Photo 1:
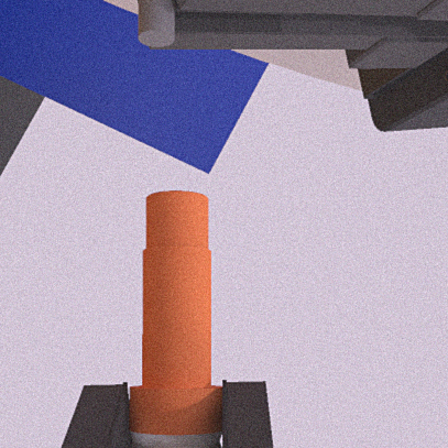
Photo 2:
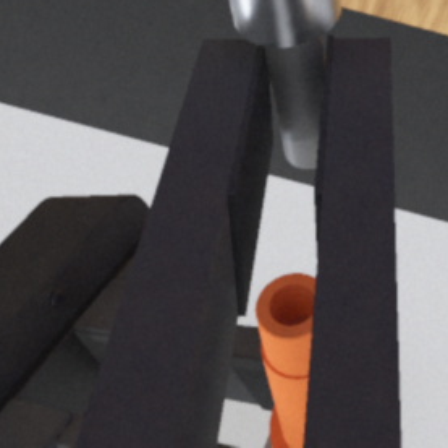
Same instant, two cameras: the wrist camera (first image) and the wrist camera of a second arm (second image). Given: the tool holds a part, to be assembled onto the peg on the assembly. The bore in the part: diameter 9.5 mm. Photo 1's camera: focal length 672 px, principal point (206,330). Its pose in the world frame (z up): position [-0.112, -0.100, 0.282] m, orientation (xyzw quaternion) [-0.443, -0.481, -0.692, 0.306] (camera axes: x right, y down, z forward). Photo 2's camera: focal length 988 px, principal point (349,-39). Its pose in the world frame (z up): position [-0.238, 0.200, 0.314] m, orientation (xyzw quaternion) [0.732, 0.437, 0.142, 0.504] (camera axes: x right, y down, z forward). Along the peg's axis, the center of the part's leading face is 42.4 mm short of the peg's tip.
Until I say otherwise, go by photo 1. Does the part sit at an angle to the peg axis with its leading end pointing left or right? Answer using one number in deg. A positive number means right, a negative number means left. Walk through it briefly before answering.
Leading end at (177,197)
50 mm back along its center line: (176,405)
If it were straight, that would be at (176,405)
The difference has a component of 0.0 px left
At about 4.18 px/mm, that's 0.0 / 4.18 = 0.0 mm
Its tail end leans asin(0.0 / 50) = 0° that way
Answer: 0
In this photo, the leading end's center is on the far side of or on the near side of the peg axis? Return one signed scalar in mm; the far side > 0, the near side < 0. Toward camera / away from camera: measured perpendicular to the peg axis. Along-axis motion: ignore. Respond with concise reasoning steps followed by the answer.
Photo 1: leading end at (177,197), peg at (156,38)
Photo 2: leading end at (292,304), peg at (311,148)
Let g be the gap along the axis, d the offset away from photo 1's camera, and s the offset to the right in photo 1
s ≈ 5.3 mm
In photo 1 it looks 35.1 mm out along the axis: 0.9 g + 0.43 d - 0.01 s = 35.1
In photo 2 it looks -8.9 mm across the axis (right is positive): 0.84 d - 0.54 s = -8.9
Solving: g = 42.5 mm, d = -7.2 mm
Answer: -7.2
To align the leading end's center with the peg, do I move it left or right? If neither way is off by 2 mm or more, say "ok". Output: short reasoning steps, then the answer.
Leading end at (177,197), peg at (156,38)
Gap along the axis ≈ 42.4 mm
Pushed straight on, it lands at (177,25)
Its miss has a component of 21.4 px right
Scale that way ≈ 4.02 px/mm
Offset = 21.4 / 4.02 = 5.3 mm
Answer: Left
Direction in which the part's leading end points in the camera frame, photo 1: [0.00, -1.00, 0.04]
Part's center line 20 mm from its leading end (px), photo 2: (304,360)
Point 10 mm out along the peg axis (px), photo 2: (317,186)
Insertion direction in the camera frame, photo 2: [-0.09, -0.79, -0.60]
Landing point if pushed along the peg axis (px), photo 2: (260,160)
